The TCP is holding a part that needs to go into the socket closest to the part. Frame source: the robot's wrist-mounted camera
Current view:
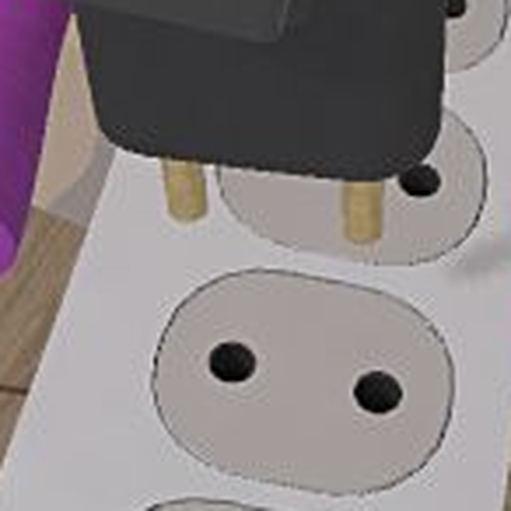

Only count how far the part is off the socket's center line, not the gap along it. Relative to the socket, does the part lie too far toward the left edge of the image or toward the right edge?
It lies too far toward the left edge.
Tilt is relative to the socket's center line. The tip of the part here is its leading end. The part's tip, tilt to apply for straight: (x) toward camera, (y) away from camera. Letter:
y
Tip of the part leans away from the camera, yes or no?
No
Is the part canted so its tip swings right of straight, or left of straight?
Right
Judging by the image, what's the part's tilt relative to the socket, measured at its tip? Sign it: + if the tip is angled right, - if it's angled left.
7.2°
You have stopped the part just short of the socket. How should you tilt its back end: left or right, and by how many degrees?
Right, 7.2°
